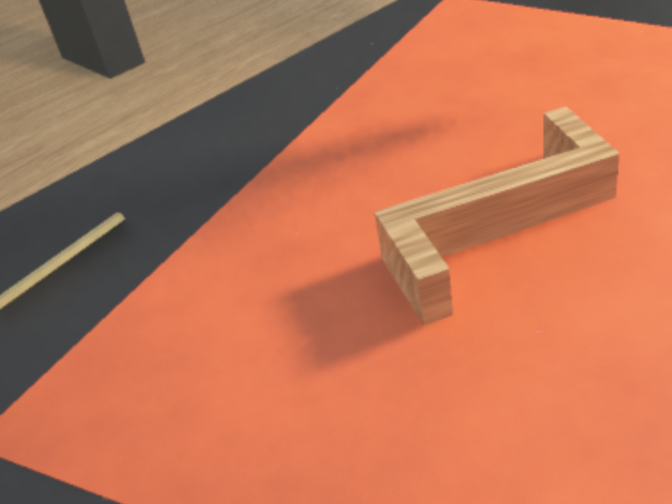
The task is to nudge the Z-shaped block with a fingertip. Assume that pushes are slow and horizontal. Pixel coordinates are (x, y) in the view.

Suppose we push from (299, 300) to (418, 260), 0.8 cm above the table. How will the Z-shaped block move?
It slides along with almost no turn.
